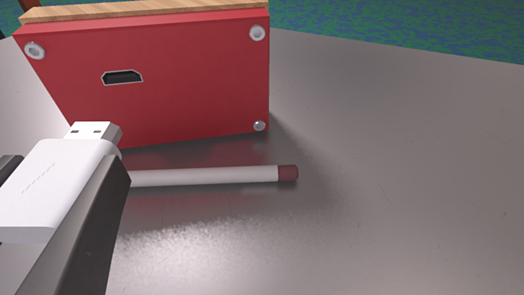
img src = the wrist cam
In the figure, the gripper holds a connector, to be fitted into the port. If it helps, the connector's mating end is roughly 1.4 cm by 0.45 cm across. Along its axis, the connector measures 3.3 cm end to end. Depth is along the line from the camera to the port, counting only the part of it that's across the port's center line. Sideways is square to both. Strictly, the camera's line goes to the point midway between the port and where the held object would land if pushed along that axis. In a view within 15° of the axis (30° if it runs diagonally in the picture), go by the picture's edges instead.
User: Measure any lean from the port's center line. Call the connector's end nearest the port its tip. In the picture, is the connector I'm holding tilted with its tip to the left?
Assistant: No
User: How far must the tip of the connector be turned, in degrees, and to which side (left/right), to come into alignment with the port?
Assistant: 7.3 degrees, left
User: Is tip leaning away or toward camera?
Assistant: toward
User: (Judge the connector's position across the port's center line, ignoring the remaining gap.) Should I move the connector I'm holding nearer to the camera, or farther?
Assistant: I should move it farther.
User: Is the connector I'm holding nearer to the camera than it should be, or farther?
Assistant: It's nearer than it should be.
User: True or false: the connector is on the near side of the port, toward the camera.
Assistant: True
